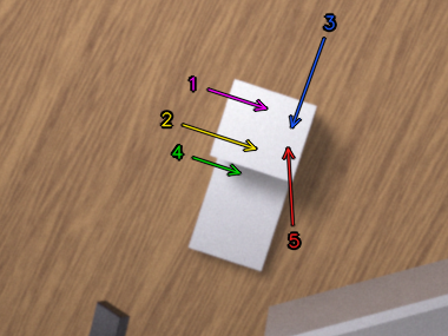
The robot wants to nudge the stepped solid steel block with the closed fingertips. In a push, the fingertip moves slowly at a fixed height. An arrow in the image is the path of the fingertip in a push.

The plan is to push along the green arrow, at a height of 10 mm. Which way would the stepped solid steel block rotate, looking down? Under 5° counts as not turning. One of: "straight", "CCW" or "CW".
CCW
